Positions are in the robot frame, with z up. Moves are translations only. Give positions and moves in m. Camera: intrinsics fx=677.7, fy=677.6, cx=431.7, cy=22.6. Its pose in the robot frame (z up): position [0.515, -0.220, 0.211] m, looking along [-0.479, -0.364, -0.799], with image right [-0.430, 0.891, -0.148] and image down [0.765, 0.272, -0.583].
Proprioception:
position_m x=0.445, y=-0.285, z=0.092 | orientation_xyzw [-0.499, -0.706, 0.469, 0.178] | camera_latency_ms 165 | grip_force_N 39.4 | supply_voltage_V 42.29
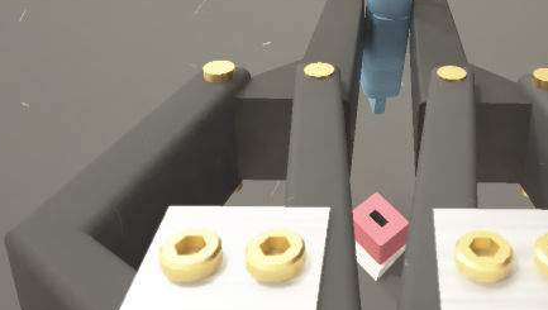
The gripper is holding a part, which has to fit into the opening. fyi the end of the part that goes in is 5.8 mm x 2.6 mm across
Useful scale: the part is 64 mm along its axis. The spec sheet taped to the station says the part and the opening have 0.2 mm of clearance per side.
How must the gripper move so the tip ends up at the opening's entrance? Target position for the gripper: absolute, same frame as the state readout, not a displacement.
x=0.455, y=-0.293, z=0.033
